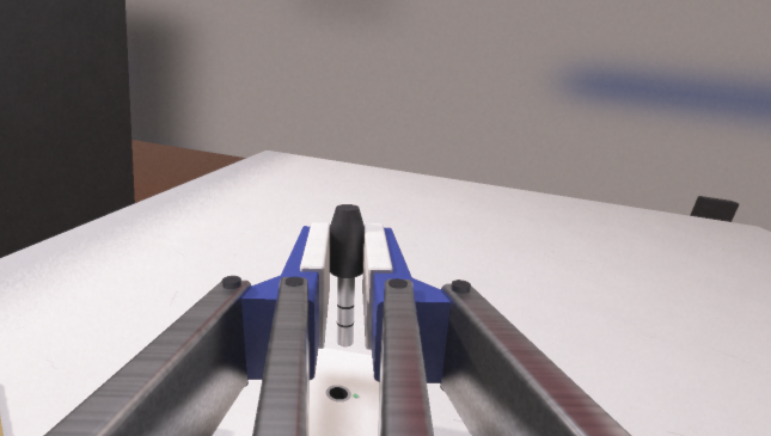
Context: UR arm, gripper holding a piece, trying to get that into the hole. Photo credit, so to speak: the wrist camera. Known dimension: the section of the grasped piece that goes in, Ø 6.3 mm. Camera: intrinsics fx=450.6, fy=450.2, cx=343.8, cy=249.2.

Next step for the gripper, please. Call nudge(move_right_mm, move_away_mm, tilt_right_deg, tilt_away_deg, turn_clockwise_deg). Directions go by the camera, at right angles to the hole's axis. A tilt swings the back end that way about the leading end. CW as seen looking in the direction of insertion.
nudge(0.2, -10.6, 6, 0, 0)

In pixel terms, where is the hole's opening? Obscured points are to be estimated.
[338, 393]

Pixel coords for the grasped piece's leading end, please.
[345, 344]

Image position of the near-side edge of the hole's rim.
[337, 399]

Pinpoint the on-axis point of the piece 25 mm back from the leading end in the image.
[346, 284]

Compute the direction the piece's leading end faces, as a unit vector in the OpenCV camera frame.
[-0.02, 0.93, 0.36]

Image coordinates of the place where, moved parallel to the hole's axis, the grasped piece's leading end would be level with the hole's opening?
[340, 375]

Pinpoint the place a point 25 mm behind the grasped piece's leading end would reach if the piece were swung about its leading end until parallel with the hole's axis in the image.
[353, 284]
